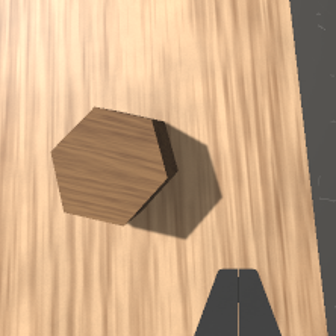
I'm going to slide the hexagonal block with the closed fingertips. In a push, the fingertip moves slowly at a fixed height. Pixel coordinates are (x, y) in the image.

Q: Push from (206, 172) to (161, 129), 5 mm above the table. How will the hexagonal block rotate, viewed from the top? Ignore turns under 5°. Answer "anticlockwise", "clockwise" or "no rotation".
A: anticlockwise
